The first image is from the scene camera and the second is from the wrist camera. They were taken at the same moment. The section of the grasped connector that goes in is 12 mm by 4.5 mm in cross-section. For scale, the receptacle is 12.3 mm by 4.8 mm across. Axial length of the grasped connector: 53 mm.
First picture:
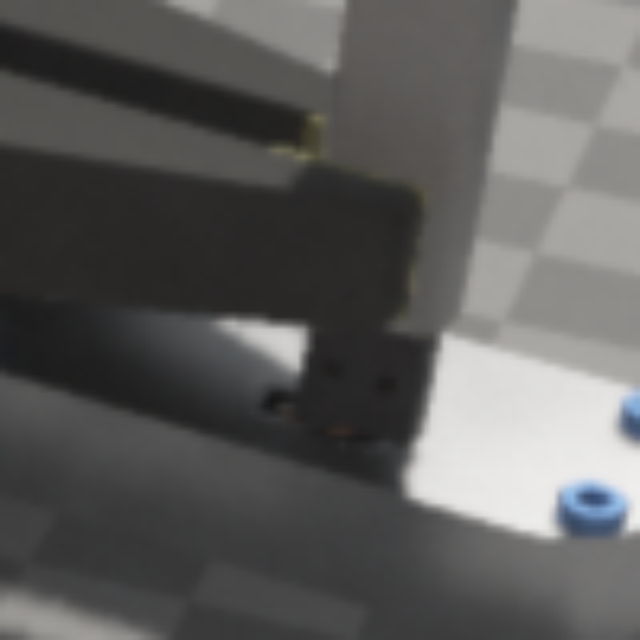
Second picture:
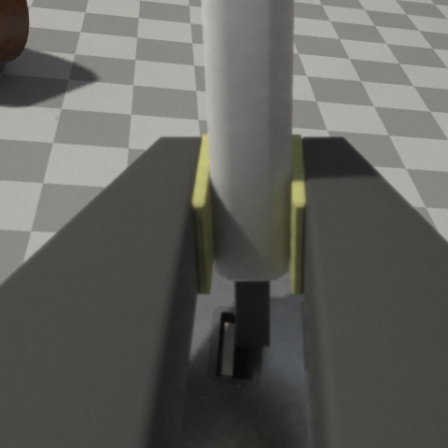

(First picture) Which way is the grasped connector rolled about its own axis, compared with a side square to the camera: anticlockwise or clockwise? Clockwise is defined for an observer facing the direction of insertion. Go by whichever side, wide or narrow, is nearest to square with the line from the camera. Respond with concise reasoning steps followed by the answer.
Across its bottom, its midline runs from (299, 408) to (417, 442)
Square to the camera, that would run from (295, 414) to (421, 436)
So it's rolled about 16° clockwise
Final answer: clockwise
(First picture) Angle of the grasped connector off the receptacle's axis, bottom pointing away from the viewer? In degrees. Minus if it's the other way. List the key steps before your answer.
If it were straight, the grasped connector would be seen about 59° from end-on
It's seen about 67° from end-on
Its top leans 67 - 59 = 8° away from the viewer, so its bottom points toward the viewer
Final answer: -8
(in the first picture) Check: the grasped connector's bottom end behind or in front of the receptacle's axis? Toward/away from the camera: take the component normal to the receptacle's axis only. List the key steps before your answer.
The first picture: bottom at (358, 425), receptacle at (323, 416)
The second picture: bottom at (253, 316), receptacle at (236, 344)
Let g be the gap along the axis, d the offset away from the first picture's camera, and s the offset to the right in the first picture
s ≈ 3.4 mm
In the first picture it looks -0.4 mm out along the axis: 0.86 g + 0.52 d = -0.4
In the second picture it looks 1.7 mm across the axis (right is positive): -0.92 d - 0.38 s = 1.7
Solving: g = 1.5 mm, d = -3.3 mm
Final answer: in front
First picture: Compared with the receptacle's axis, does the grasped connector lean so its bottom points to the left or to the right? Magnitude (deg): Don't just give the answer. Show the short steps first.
Bottom at (358, 425)
30 mm back along its center line: (410, 125)
If it were straight, that would be at (396, 143)
The difference has a component of 12.3 px to the right
At about 11.04 px/mm, that's 12.3 / 11.04 = 1.1 mm
Its top leans asin(1.1 / 30) = 2° that way, so its bottom points to the left
Final answer: left, 2 degrees
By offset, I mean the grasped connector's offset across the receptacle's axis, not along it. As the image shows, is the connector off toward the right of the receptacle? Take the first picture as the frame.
Yes
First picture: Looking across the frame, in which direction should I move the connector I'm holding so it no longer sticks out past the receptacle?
To the left.
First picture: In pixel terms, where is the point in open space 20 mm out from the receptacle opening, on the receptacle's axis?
(347, 232)
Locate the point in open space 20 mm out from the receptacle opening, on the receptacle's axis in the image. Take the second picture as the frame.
(257, 222)
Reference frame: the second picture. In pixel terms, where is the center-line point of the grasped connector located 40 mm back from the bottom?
(249, 43)
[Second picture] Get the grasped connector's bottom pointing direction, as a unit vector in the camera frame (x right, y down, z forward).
[0.00, 0.85, 0.52]
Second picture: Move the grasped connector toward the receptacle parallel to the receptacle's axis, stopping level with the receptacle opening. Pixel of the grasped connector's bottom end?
(252, 324)
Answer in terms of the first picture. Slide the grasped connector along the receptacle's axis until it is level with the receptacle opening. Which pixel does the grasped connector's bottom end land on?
(356, 438)
